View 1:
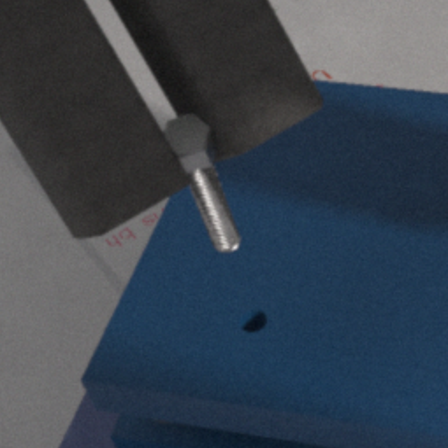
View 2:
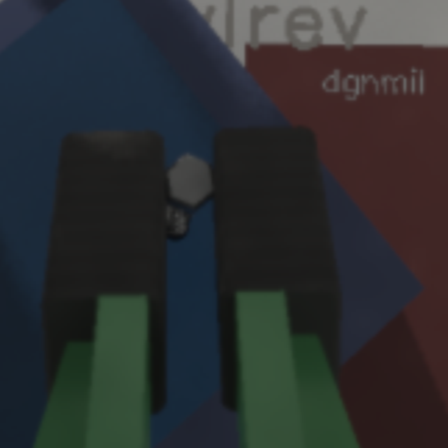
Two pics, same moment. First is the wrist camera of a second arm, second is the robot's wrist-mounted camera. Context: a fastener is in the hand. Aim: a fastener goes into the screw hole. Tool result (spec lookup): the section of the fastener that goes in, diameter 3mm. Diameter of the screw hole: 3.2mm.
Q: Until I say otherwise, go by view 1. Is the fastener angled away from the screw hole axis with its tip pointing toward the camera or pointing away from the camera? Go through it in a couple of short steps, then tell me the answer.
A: If it were straight, the fastener would be seen about 44° from end-on
It's seen about 34° from end-on
Its top leans 44 - 34 = 10° toward the camera, so its tip points away from the camera
Answer: away

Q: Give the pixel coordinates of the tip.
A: [226, 241]

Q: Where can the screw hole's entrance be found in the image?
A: [253, 321]

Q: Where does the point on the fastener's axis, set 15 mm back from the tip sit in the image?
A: [194, 158]

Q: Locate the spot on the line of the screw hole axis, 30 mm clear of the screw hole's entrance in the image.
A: [188, 127]

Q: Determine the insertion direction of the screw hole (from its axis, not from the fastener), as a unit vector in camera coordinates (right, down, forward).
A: [0.09, 0.58, 0.81]

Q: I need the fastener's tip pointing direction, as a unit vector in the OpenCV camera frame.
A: [0.05, 0.42, 0.90]

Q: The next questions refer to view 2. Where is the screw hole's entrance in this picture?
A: [175, 227]

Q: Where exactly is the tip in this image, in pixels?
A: [175, 221]

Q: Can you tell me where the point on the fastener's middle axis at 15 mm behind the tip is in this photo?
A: [187, 190]

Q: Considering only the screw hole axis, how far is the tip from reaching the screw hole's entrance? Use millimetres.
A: 13.8 mm

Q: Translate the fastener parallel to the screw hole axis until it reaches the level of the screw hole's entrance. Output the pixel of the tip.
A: [175, 226]

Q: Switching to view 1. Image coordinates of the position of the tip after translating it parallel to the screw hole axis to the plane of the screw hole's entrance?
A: [253, 321]

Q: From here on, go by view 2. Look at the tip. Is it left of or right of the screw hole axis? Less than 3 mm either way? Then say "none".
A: none
